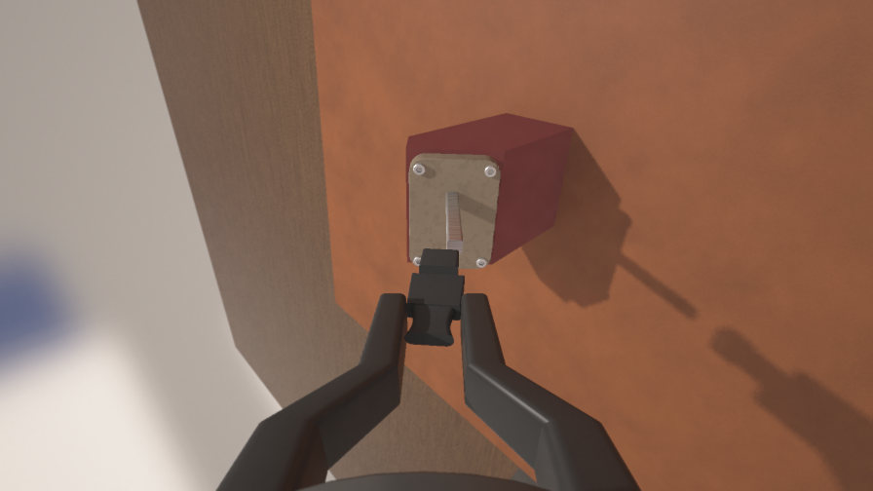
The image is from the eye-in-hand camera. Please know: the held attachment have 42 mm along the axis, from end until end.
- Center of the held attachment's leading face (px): x=440, y=264
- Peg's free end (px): x=455, y=247
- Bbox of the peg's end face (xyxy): [446, 240, 463, 254]
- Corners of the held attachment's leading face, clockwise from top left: x=422, y=247, x=459, y=249, x=458, y=279, x=423, y=277
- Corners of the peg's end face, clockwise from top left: x=447, y=240, x=463, y=240, x=462, y=254, x=446, y=253
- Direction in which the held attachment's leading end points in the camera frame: [0.09, -0.49, 0.86]
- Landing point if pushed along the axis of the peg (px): x=440, y=244
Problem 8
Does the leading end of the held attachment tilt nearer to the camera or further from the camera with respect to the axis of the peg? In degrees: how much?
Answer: Further, 1 degree
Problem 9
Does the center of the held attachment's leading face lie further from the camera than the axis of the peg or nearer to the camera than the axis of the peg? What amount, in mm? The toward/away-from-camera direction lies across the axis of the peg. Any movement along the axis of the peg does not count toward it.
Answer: Nearer, 1.5 mm
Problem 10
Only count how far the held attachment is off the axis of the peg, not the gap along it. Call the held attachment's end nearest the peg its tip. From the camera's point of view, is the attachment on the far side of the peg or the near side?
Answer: The near side
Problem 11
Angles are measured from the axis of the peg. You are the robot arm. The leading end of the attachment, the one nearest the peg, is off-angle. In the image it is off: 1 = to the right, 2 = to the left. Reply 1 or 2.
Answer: 1
